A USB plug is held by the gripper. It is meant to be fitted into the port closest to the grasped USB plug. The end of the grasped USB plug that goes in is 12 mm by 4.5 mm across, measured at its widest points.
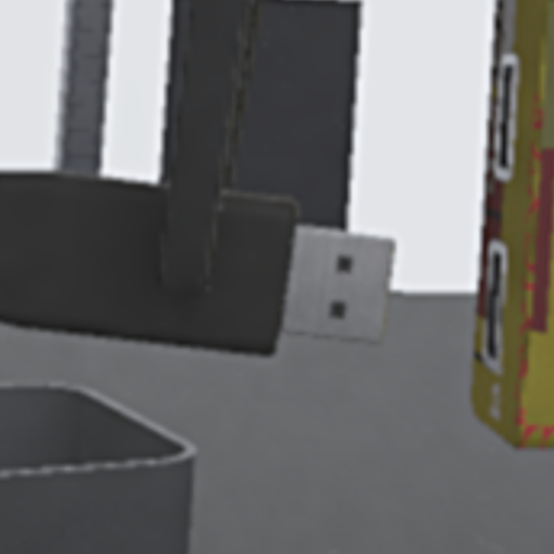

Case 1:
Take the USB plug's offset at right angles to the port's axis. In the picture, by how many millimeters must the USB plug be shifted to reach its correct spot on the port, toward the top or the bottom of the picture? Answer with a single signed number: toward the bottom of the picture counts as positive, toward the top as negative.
+1.5 mm

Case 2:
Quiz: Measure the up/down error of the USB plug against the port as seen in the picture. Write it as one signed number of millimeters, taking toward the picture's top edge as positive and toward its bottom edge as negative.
+1.5 mm

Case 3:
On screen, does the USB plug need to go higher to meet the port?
No

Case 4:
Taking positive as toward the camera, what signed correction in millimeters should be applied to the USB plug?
+5.3 mm

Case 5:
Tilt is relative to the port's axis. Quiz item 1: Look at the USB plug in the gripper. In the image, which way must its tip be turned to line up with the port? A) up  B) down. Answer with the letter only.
A

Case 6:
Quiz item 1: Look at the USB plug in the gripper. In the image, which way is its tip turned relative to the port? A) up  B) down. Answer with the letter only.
B

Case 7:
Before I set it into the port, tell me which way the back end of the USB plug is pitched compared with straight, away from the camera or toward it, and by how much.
Away from the camera by 11°

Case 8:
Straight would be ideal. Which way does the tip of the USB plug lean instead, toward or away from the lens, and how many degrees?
Toward the lens, 11°
